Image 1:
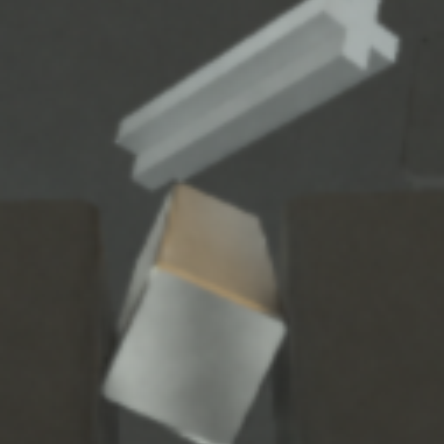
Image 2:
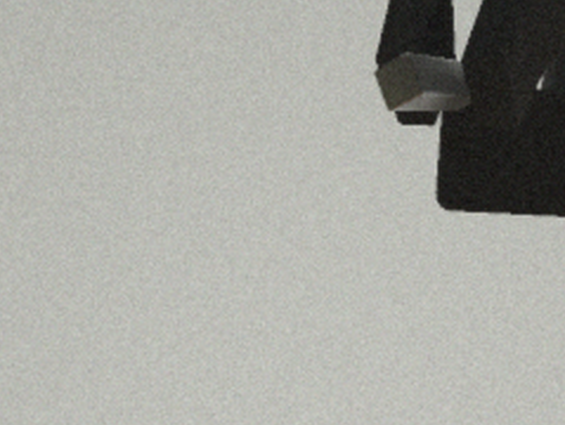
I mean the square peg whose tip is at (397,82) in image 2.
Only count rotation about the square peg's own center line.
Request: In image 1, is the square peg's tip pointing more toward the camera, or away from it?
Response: Away
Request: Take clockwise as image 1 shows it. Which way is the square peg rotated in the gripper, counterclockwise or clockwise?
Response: Clockwise
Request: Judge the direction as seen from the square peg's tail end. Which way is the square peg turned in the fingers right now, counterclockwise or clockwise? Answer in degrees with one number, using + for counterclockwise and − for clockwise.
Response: -25.9
